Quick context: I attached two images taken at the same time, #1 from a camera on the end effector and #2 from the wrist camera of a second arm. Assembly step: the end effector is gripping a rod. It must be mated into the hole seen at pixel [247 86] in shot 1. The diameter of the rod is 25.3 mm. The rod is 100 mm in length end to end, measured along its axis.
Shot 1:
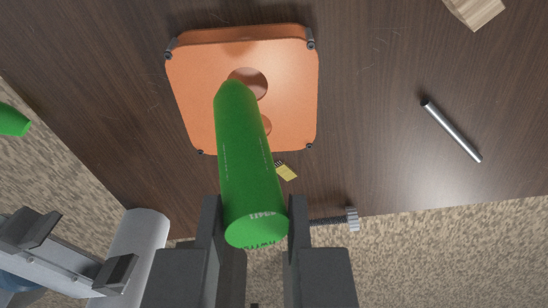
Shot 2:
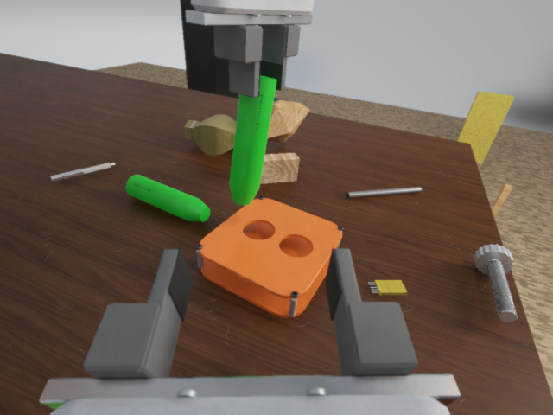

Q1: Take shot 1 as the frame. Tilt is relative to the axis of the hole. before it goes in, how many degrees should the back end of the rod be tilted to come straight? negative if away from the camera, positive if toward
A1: -2°
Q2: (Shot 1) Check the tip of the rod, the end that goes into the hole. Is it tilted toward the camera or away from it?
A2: Away from it
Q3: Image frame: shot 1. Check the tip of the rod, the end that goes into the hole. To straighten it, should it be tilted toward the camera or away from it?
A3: Toward the camera
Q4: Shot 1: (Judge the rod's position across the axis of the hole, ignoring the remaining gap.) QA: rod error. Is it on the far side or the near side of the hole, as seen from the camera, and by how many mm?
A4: Near side, 12.9 mm
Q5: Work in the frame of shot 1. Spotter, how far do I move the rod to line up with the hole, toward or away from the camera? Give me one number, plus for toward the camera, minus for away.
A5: -12.9 mm
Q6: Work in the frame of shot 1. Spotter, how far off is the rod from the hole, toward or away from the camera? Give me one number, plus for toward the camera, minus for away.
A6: +12.9 mm
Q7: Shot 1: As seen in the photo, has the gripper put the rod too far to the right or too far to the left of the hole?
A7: It has put it too far to the left.
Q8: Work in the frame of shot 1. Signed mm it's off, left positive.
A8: 9.1 mm
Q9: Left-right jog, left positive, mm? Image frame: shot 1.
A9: -9.1 mm
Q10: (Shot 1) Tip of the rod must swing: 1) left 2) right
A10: 2
